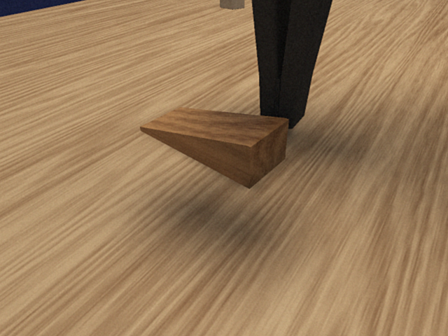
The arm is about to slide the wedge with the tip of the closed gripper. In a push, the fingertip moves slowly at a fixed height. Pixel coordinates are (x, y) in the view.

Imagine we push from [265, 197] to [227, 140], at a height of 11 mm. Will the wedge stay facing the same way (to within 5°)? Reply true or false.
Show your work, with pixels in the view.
In the view, it goes mostly up.
The center of mass is at [223, 138].
The push's line passes through the center of mass.
Pushing up, through the center of mass, slides it with almost no turn.
Answer: true
